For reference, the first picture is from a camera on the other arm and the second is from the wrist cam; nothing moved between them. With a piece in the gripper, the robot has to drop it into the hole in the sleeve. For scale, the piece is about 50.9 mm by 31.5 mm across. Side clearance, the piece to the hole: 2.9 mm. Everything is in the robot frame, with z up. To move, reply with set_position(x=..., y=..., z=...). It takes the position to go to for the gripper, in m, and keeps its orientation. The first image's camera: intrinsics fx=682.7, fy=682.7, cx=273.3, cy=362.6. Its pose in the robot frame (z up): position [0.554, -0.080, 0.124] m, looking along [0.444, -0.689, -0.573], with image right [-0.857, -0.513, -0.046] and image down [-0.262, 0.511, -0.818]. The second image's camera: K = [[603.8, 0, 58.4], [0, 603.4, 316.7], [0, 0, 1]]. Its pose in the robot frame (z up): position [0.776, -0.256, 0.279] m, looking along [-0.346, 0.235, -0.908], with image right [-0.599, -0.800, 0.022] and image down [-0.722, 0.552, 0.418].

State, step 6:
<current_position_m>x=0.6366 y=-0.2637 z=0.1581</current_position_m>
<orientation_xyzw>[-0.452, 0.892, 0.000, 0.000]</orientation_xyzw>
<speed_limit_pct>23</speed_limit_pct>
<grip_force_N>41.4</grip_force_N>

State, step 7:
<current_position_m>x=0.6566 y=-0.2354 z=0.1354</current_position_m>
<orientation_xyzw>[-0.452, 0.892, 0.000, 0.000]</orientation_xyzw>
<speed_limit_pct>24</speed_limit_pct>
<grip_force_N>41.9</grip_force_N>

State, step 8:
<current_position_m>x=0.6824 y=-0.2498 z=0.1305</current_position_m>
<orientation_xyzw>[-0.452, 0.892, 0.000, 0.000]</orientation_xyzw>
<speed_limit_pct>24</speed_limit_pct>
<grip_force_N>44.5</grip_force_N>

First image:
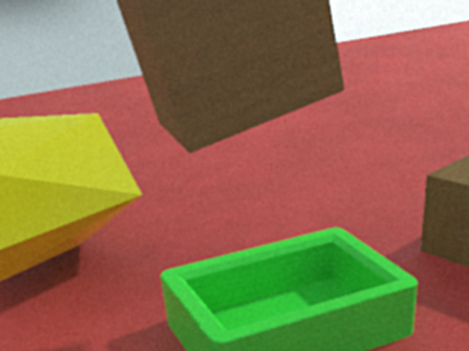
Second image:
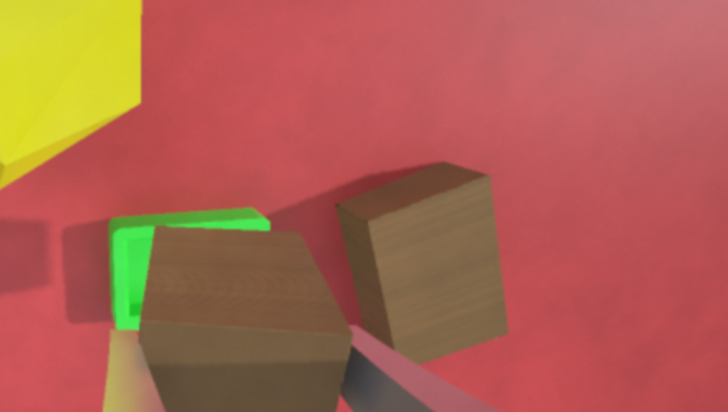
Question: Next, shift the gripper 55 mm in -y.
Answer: set_position(x=0.6824, y=-0.3048, z=0.1305)

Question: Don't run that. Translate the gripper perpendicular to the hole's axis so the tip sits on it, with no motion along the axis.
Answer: set_position(x=0.6642, y=-0.2375, z=0.1305)

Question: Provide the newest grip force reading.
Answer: 44.5 N
